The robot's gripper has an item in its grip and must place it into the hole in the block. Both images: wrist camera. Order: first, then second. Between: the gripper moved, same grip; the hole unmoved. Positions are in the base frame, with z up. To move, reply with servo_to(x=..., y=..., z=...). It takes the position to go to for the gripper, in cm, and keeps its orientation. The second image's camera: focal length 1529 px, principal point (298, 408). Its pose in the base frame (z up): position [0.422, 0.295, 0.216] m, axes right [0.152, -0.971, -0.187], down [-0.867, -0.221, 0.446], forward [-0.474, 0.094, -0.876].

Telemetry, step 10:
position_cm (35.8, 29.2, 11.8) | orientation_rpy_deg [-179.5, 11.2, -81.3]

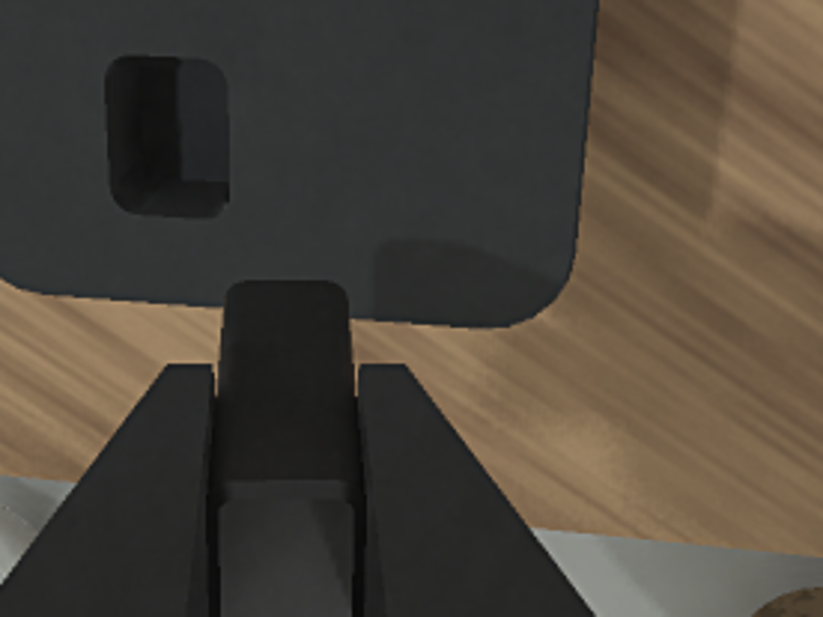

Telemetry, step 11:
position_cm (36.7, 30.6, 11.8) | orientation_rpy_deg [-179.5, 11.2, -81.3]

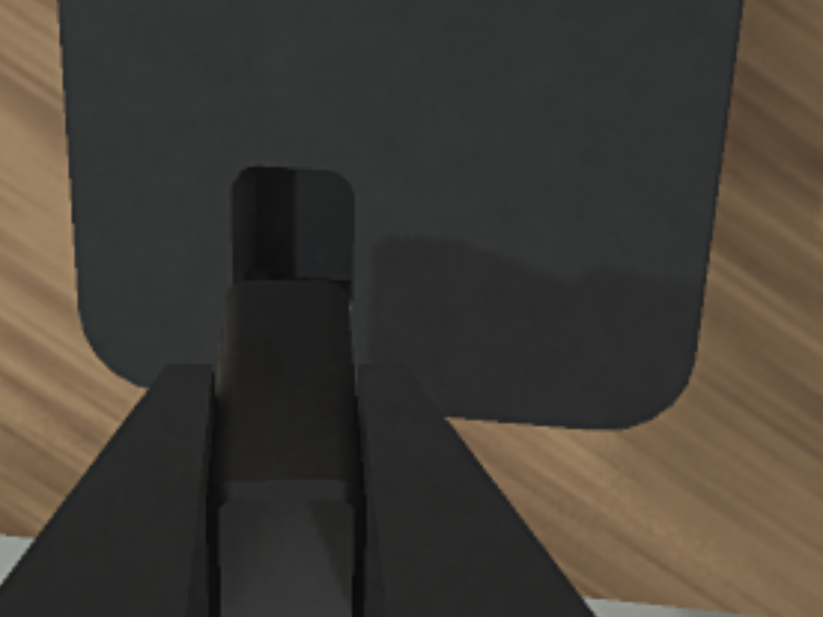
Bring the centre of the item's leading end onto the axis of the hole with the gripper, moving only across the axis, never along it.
servo_to(x=36.8, y=31.0, z=11.8)
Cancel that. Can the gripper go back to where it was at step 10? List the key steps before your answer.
Now at (36.7, 30.6, 11.8)
Move by (-0.9, -1.4, 0.0)
x: 36.7 - 0.9 = 35.8
y: 30.6 - 1.4 = 29.2
z: 11.8 + 0.0 = 11.8
=> servo_to(x=35.8, y=29.2, z=11.8)
